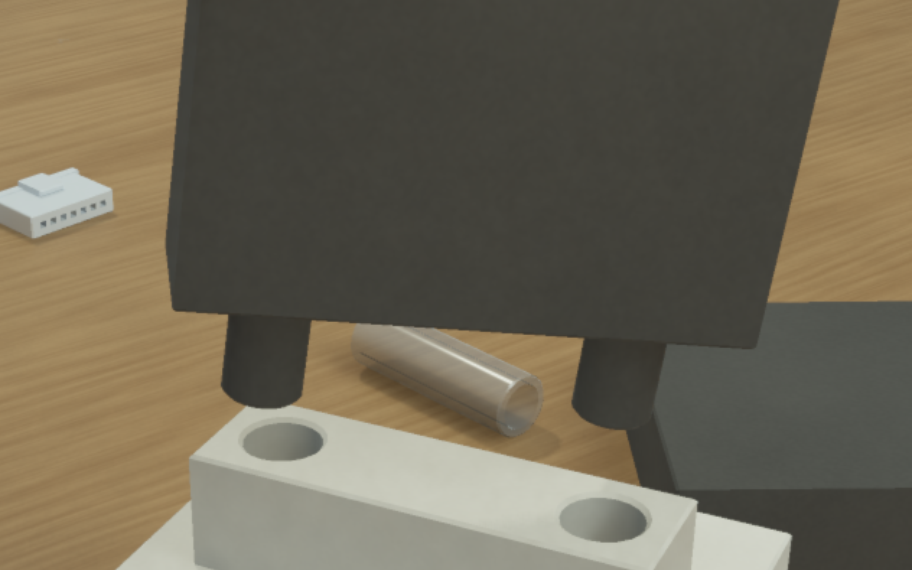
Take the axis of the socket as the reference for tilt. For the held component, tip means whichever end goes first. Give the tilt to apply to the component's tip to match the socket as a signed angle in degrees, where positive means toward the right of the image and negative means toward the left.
+7°
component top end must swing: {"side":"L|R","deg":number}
{"side":"L","deg":7}
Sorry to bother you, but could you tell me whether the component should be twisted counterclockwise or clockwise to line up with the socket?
Clockwise
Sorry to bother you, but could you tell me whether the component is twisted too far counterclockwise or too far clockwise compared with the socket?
Counterclockwise
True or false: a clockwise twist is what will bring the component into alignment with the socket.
True
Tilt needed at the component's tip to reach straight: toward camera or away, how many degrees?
Away, 4°
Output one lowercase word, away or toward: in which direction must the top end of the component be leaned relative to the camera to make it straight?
toward
